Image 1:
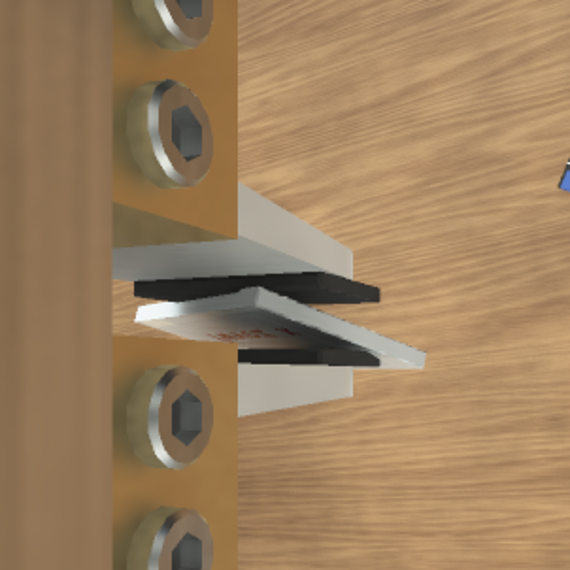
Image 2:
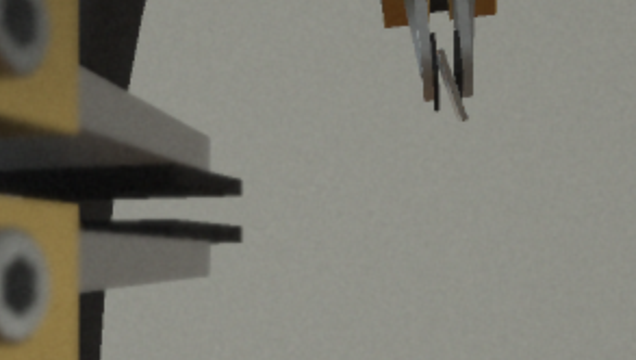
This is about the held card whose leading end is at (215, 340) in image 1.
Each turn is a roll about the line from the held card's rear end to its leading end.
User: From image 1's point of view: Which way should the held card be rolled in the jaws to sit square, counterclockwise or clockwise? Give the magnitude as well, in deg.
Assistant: Counterclockwise, 15 degrees
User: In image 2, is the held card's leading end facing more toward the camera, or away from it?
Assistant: Toward
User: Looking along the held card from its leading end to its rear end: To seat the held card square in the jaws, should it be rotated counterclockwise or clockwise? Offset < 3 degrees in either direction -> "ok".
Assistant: Clockwise
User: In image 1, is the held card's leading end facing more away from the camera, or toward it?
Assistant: Away
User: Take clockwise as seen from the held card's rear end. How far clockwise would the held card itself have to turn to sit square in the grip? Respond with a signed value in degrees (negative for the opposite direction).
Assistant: -15
